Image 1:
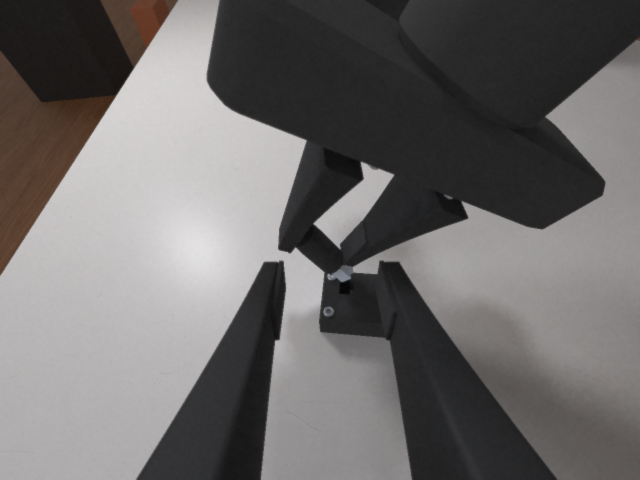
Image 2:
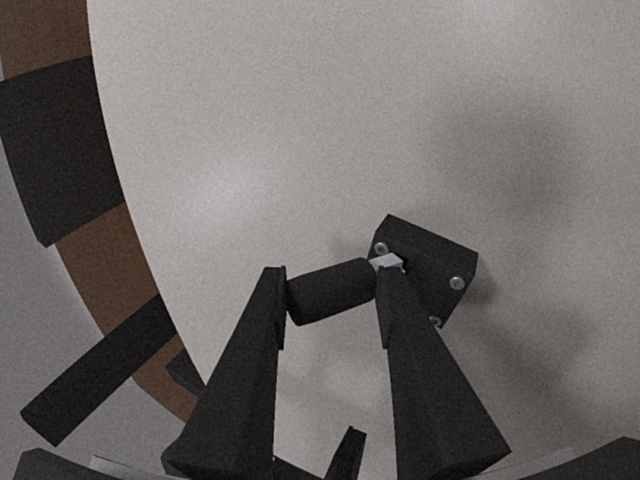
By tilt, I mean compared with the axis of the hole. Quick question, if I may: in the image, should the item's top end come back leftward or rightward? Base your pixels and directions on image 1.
It should come back 32° rightward.
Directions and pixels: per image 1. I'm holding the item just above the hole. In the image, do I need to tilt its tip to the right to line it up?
No
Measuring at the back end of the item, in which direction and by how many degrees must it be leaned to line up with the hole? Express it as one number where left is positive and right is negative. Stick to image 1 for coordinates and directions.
-32°
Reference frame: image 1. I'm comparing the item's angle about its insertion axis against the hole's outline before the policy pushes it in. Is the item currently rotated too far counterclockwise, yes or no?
Yes.
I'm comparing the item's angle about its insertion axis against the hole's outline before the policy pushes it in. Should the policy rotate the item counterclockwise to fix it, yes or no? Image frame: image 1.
No.
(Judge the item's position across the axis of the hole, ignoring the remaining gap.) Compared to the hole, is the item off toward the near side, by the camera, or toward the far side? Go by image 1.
Toward the far side, 4.8 mm.
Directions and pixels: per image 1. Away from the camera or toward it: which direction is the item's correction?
Toward the camera.
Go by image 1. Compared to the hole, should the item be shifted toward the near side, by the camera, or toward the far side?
Toward the near side, 4.8 mm.
